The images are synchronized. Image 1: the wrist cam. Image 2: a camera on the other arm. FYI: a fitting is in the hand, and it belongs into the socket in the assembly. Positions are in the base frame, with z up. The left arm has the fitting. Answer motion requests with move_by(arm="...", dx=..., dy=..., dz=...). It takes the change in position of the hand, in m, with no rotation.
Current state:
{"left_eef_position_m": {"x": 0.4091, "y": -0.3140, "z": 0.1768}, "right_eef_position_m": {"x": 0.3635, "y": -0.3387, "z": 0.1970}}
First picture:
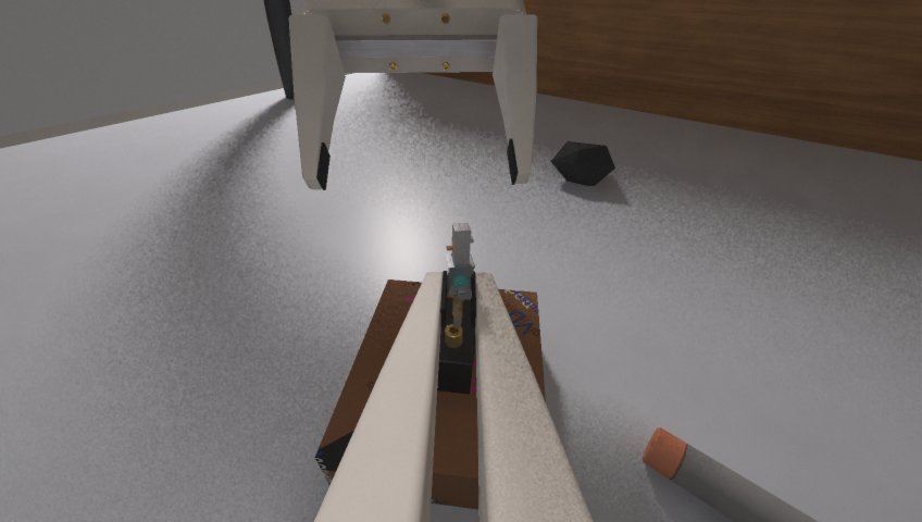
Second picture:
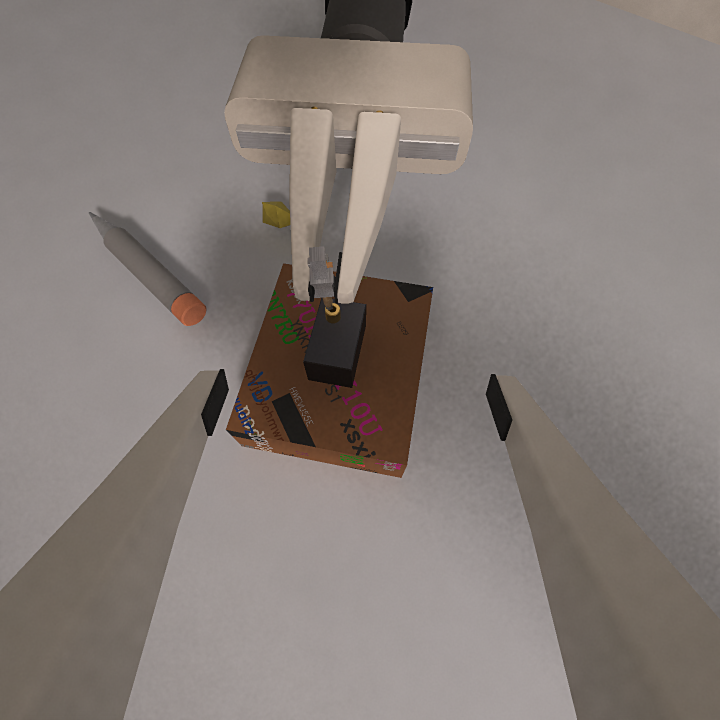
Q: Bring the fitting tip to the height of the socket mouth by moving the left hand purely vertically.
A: move_by(arm="left", dx=0.0000, dy=0.0000, dz=-0.0022)
